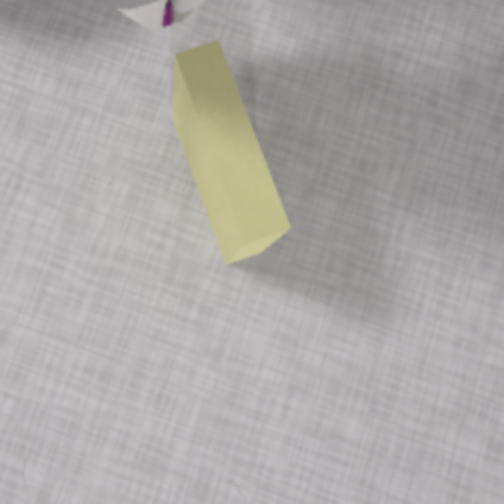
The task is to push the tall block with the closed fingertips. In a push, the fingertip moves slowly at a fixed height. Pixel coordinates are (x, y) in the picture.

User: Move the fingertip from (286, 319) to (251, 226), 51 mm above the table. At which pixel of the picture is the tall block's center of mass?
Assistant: (222, 164)

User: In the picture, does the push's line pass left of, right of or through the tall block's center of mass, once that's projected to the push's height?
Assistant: Through it

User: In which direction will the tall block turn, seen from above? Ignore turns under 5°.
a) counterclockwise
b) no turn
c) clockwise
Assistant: b
